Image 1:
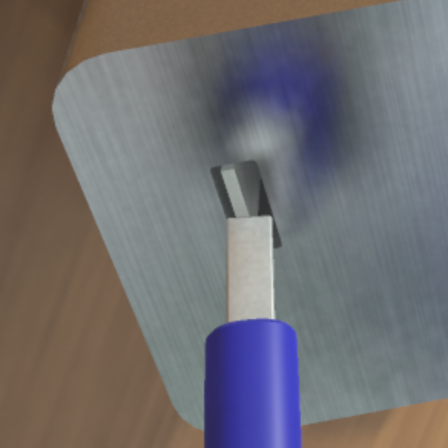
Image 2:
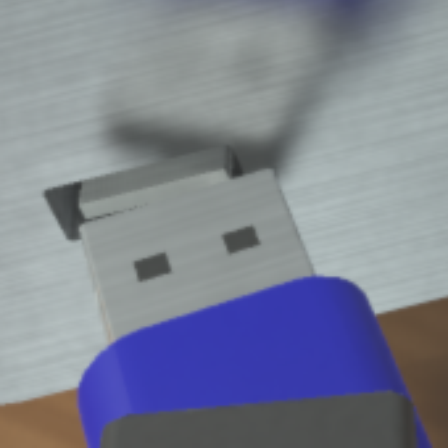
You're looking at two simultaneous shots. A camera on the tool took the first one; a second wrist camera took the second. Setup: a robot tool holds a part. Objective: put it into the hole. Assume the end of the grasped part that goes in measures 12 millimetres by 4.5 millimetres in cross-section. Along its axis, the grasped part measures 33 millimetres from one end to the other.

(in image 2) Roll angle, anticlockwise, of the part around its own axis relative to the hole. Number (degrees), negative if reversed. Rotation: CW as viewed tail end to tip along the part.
-12
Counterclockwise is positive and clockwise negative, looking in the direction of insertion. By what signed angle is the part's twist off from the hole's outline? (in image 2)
-12°
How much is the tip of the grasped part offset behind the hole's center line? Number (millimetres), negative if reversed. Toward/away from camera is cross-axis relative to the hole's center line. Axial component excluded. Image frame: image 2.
-1.0
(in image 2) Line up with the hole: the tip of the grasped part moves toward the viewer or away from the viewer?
Away
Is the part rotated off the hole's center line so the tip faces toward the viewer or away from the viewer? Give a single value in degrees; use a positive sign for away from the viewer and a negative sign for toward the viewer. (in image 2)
+7
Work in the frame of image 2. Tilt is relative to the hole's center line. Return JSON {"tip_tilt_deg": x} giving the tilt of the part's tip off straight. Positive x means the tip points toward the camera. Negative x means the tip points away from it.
{"tip_tilt_deg": -7}
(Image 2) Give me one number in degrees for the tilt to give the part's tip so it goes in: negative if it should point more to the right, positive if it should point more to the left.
-16°
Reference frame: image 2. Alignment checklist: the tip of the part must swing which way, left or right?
right
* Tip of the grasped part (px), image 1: [250, 245]
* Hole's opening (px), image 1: [247, 208]
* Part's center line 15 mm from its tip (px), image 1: [253, 386]
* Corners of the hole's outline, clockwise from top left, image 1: [208, 167], [255, 159], [283, 247], [238, 255]
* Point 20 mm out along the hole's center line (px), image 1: [234, 358]
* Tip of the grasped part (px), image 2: [181, 220]
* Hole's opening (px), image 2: [148, 193]
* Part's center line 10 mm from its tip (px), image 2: [218, 330]
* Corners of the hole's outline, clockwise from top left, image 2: [40, 190], [230, 143], [255, 196], [68, 242]
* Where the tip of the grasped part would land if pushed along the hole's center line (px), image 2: [185, 184]
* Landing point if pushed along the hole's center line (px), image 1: [252, 225]
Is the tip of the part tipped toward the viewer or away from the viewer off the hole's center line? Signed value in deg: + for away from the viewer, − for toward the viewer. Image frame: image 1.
-17
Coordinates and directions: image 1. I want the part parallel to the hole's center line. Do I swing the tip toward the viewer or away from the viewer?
Away
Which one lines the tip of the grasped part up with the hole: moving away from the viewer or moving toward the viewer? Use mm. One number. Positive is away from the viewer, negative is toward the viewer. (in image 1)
-2.3
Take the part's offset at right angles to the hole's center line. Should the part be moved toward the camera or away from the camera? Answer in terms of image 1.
toward the camera
